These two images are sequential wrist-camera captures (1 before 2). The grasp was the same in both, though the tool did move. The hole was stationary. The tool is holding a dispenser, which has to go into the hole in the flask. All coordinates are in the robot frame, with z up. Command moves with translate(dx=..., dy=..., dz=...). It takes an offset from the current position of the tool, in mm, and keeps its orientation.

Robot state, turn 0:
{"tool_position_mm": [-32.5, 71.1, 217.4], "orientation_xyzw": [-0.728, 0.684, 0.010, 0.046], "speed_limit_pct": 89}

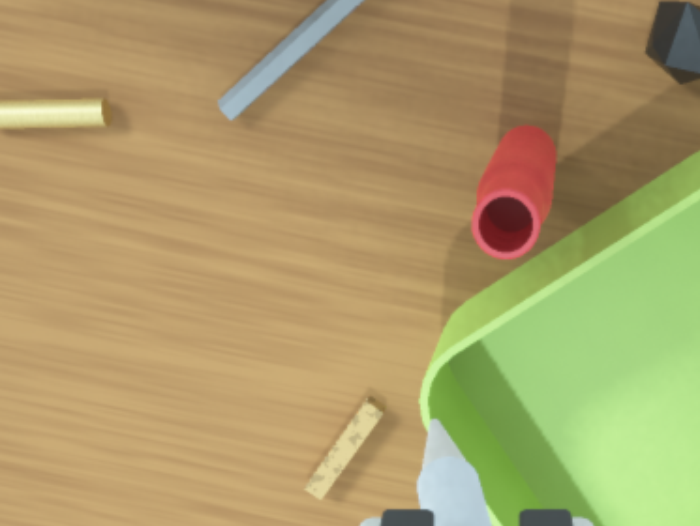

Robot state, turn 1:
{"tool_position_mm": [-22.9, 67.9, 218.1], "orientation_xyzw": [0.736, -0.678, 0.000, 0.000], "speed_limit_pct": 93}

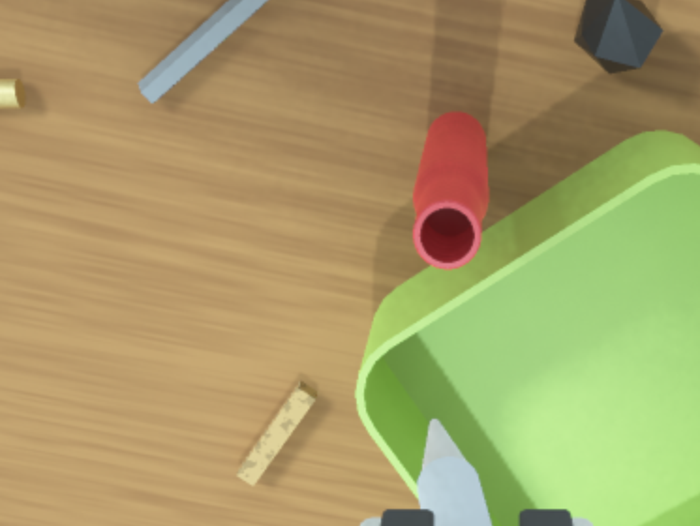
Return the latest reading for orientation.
[0.736, -0.678, 0.000, 0.000]
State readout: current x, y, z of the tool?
[-22.9, 67.9, 218.1]
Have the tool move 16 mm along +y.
translate(dx=0.0, dy=16.0, dz=0.0)
